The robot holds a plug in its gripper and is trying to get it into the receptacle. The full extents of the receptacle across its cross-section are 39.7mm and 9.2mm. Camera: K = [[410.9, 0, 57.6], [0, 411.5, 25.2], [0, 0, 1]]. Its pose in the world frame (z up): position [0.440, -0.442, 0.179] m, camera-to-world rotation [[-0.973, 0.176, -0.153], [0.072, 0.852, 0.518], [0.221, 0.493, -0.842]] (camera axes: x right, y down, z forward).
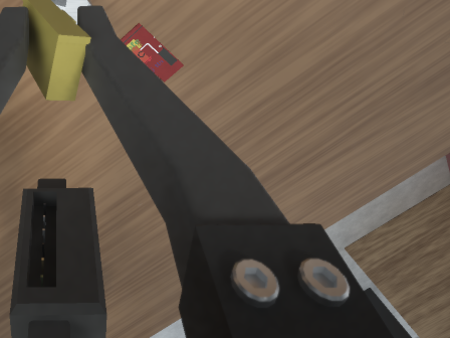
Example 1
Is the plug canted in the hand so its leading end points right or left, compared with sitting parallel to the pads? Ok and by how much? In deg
11.5 degrees left

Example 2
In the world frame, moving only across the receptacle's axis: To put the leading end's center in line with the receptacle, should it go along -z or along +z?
+z

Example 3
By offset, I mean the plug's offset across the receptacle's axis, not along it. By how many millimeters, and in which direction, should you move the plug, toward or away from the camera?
6 mm toward the camera

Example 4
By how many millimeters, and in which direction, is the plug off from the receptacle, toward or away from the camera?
6 mm away from the camera

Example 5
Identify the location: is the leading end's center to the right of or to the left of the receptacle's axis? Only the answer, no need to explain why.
right

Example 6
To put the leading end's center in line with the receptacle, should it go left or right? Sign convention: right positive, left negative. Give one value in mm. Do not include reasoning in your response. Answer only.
-1

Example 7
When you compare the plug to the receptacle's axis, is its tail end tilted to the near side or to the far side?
far side

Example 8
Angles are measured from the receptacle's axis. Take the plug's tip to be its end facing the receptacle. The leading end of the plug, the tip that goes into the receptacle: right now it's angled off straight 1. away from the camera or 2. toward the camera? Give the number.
2

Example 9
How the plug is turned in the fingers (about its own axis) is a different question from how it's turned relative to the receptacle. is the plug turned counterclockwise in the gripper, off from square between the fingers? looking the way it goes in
yes

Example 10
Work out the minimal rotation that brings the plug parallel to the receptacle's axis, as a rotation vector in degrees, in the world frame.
[-3, -2, 12]

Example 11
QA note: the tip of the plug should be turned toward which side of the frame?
Right

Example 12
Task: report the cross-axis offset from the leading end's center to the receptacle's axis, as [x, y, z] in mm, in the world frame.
[2.3, -1.1, 6.0]

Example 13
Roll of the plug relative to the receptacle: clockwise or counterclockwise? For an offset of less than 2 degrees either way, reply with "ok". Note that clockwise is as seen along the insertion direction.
counterclockwise

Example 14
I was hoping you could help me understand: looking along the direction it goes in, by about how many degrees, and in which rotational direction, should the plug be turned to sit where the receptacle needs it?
17.2° clockwise

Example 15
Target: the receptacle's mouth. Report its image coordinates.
(43, 233)

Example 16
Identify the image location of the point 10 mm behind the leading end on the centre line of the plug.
(47, 41)

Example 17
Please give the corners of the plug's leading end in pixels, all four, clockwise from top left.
(15, 47), (38, 49), (74, 101), (45, 100)

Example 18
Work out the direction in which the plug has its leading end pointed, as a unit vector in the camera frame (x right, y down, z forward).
[-0.18, 0.94, 0.27]

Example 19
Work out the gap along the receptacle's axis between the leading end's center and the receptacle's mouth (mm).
61

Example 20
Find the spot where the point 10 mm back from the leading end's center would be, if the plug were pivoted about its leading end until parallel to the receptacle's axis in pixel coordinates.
(40, 41)

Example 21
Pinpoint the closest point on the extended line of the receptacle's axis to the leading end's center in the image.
(37, 81)

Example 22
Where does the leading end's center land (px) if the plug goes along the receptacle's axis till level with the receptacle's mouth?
(46, 218)

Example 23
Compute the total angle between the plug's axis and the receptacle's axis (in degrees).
12.7
